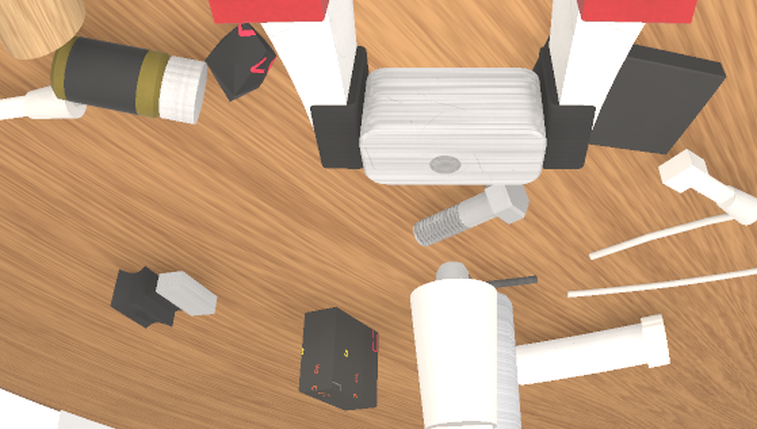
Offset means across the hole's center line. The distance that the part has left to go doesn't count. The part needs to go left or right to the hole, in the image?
Left

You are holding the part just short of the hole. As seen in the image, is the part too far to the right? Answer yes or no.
Yes

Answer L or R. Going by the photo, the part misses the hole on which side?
R

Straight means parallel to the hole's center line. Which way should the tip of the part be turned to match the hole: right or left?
Right

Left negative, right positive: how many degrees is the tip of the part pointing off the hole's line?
-3.2°

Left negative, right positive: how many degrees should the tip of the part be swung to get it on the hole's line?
3.2°
